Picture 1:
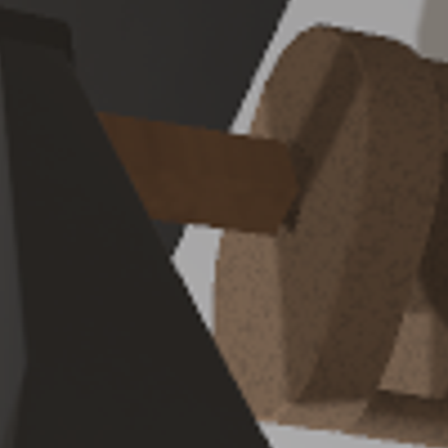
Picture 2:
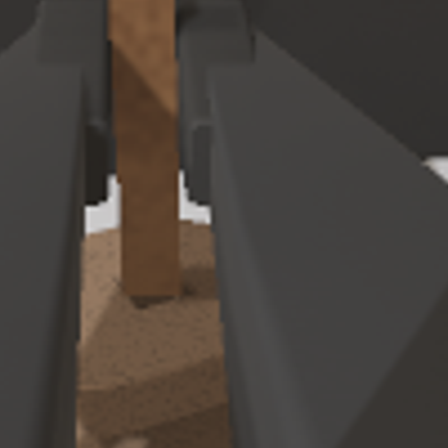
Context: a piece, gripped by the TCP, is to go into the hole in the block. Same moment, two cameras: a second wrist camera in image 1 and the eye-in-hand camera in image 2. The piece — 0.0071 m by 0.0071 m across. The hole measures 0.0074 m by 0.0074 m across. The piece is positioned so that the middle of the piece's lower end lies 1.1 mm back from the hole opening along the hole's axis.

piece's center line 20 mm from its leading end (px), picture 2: (146, 138)
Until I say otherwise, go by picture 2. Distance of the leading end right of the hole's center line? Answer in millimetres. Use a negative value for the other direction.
-0.4
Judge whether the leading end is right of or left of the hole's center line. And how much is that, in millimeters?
left, 0.4 mm
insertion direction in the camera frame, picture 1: [0.97, 0.18, 0.17]
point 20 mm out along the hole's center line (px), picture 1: (108, 152)
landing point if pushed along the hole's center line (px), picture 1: (289, 190)
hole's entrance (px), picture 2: (154, 285)
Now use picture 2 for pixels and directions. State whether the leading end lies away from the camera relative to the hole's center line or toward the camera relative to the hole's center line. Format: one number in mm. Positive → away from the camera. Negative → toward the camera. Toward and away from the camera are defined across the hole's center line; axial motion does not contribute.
-0.5
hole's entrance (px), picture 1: (290, 184)
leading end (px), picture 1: (279, 188)
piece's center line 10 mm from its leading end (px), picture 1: (188, 175)
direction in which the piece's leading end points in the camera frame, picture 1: [0.97, 0.16, 0.17]
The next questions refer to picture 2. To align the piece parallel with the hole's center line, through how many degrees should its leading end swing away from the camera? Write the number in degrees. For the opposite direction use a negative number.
-1
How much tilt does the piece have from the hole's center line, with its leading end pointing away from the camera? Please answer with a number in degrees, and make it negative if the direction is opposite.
1
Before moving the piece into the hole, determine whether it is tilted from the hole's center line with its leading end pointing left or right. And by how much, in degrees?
right, 1°
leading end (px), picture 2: (151, 279)
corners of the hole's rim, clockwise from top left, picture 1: (288, 140), (312, 163), (293, 230), (269, 205)
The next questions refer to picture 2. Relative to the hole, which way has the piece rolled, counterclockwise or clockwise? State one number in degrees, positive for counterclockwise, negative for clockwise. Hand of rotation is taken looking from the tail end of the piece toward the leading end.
-25
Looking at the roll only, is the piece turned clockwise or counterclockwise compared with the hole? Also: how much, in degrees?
clockwise, 25°
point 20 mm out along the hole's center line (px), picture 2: (153, 143)
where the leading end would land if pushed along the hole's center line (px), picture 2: (151, 287)
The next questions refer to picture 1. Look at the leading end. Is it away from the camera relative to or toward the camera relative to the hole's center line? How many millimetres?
toward, 0.1 mm
